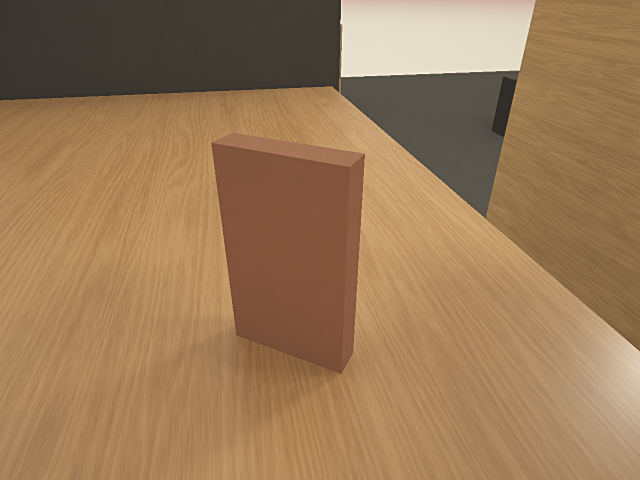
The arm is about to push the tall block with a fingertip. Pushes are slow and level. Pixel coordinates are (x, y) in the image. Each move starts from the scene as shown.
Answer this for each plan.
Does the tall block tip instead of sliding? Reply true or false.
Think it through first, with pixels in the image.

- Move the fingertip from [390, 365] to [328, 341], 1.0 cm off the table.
Center of mass: [290, 259]
The push is 1.0 cm up, and the edge of the base is 2.7 cm past the center of mass.
Tipping takes table friction over about 2.7, and most tables have less.
Answer: false

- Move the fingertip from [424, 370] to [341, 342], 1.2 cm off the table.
Center of mass: [290, 259]
The push is 1.2 cm up, and the edge of the base is 2.7 cm past the center of mass.
Tipping takes table friction over about 2.2, and most tables have less.
Answer: false
